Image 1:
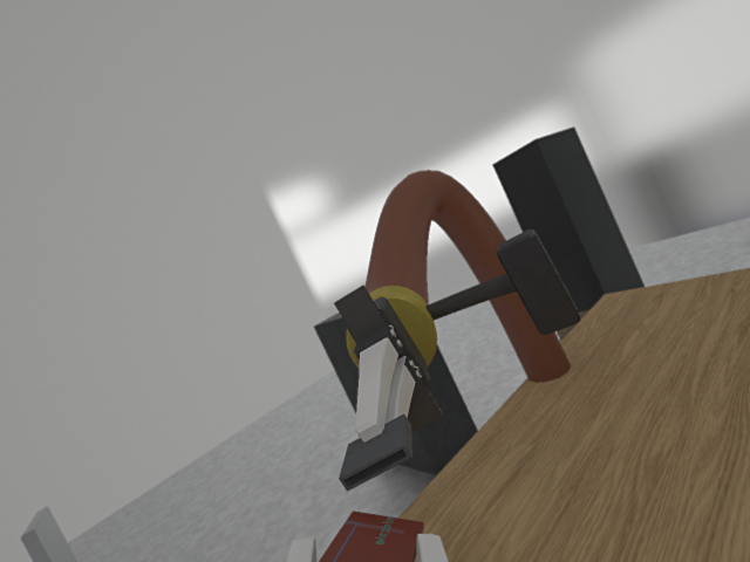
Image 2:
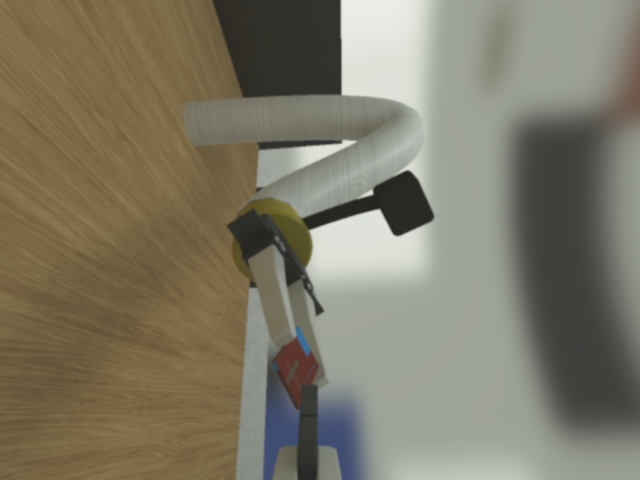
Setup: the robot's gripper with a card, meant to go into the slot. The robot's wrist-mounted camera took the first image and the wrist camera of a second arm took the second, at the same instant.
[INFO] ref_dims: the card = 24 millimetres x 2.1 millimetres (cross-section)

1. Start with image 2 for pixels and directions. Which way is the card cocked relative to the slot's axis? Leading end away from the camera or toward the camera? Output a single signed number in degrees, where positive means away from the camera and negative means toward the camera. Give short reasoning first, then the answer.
Leading end at (285, 386)
30 mm back along its center line: (306, 348)
If it were straight, that would be at (291, 342)
The difference has a component of 3.7 px away from the camera
At about 1.65 px/mm, that's 3.7 / 1.65 = 2.2 mm
Its back end leans asin(2.2 / 30) = 4° that way, so its leading end points toward the camera
=> -4
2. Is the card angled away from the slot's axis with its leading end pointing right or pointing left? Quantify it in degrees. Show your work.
Leading end at (285, 386)
30 mm back along its center line: (306, 348)
If it were straight, that would be at (291, 342)
The difference has a component of 15.7 px right
At about 1.95 px/mm, that's 15.7 / 1.95 = 8.1 mm
Its back end leans asin(8.1 / 30) = 16° that way, so its leading end points left
=> Left, 16°
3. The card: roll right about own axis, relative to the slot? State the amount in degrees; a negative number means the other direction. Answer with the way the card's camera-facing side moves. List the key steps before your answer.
Across its leading end, its midline runs from (273, 361) to (298, 410)
Matched to the slot, that would run from (286, 361) to (285, 410)
So it's rolled about 29° left
=> -29
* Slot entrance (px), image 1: (375, 468)
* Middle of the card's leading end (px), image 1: (387, 519)
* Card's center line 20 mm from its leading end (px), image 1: (368, 558)
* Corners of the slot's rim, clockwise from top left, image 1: (343, 480), (402, 448), (407, 456), (348, 487)
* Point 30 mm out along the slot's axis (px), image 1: (366, 533)
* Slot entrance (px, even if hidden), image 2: (308, 412)
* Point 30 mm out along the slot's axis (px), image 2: (310, 360)
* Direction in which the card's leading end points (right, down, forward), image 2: [-0.25, 0.21, -0.94]
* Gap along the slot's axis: 13.7 mm
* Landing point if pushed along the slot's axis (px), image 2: (282, 412)
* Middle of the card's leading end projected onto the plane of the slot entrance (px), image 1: (389, 491)
